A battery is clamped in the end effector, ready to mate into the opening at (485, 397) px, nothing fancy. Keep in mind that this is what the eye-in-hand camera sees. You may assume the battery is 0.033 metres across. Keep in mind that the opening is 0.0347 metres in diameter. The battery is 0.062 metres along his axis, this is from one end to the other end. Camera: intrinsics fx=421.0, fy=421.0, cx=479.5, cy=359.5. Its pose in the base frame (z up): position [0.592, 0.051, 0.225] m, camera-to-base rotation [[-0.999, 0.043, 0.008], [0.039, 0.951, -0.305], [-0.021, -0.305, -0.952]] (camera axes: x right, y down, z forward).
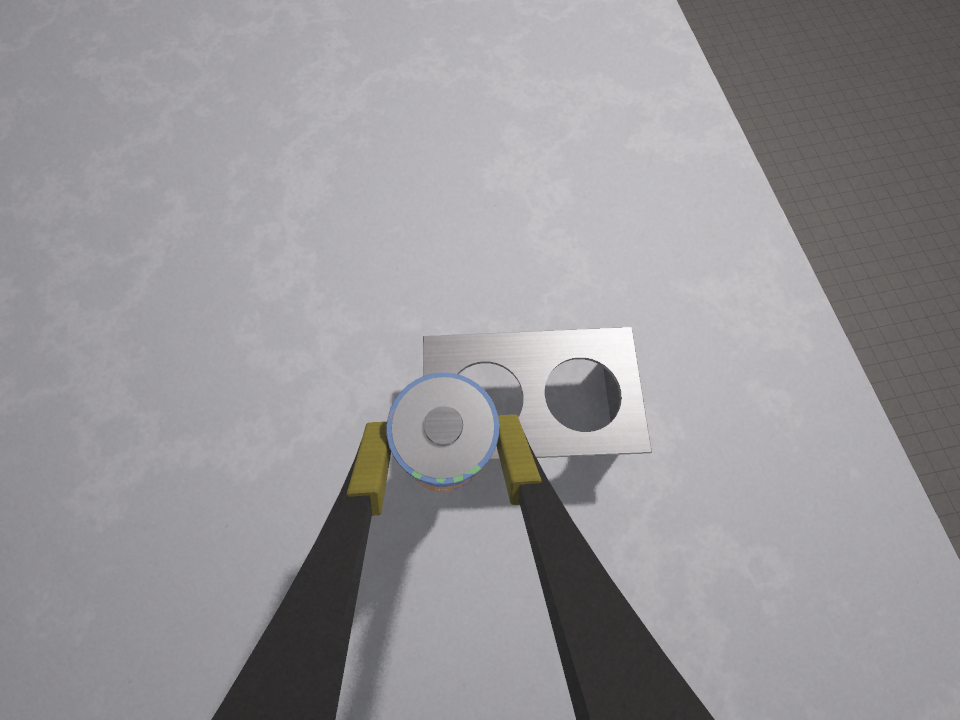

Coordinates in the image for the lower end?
(444,452)
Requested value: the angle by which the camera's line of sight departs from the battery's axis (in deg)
7.1°
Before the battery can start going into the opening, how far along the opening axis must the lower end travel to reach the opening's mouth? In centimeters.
Hard to tell from nearly end-on: roughly 0.00 to 0.70 cm. A look from the side would help.
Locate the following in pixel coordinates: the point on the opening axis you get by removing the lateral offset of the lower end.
(485,396)
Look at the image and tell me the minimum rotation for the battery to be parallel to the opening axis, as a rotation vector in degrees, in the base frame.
[-2, 5, 0]
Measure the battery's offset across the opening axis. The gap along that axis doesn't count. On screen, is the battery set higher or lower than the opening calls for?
lower
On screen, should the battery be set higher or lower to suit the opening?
higher
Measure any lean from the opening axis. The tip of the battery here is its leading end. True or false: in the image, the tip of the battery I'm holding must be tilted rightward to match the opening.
True
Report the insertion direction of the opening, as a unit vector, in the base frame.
[0.00, 0.00, -1.00]
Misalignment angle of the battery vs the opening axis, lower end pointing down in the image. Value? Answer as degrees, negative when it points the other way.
1.7
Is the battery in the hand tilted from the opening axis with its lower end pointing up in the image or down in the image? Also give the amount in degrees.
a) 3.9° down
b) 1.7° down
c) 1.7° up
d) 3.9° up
b
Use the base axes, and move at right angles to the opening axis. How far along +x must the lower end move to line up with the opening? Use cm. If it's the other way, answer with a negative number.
-1.85
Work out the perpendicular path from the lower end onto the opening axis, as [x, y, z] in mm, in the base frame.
[-18.5, -23.8, 0.0]
